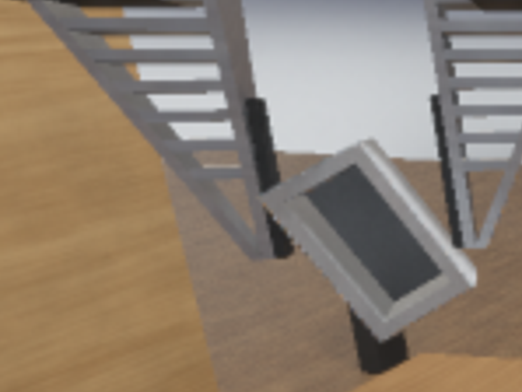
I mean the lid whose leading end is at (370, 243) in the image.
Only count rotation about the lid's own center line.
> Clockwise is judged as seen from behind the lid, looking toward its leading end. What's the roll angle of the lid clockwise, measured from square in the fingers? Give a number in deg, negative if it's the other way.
28
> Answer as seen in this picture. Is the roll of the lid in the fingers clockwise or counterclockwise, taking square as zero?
Counterclockwise
